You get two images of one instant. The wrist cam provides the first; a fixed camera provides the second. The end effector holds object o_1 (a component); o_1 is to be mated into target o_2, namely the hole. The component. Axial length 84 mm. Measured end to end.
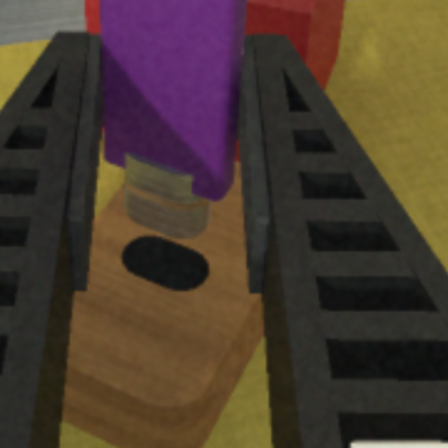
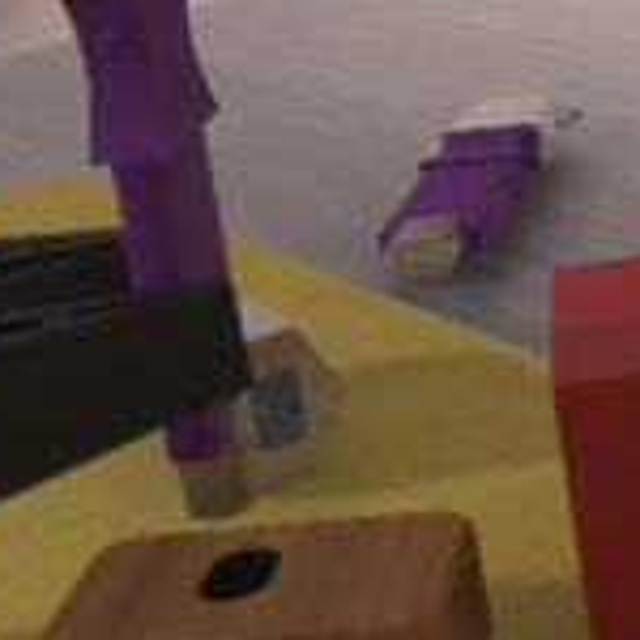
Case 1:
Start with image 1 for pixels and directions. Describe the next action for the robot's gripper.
It's lined up and straight, so slide it straight in.

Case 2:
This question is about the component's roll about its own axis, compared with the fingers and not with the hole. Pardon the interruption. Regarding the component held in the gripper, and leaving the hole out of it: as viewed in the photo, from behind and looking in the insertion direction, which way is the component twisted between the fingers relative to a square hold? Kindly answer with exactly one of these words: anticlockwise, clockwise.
clockwise

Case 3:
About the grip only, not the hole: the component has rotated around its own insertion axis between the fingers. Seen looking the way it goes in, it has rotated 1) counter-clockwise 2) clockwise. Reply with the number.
2

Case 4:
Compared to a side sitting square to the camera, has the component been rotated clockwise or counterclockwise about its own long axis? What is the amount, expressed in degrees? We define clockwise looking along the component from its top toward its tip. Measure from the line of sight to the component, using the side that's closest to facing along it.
26° clockwise
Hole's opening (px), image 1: (165, 262)
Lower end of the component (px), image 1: (166, 214)
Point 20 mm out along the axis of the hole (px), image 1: (166, 148)
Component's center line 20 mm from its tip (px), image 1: (169, 91)
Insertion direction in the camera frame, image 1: [-0.02, 0.82, 0.57]
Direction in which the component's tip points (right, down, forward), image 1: [-0.02, 0.83, 0.56]
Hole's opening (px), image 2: (239, 573)
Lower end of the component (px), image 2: (226, 498)
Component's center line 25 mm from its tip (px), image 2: (182, 271)
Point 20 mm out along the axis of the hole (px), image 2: (203, 397)
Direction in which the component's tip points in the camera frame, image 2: [0.12, 0.95, 0.29]
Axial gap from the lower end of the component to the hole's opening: 8.6 mm
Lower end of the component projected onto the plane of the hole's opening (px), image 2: (241, 573)
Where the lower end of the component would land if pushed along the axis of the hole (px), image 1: (166, 261)
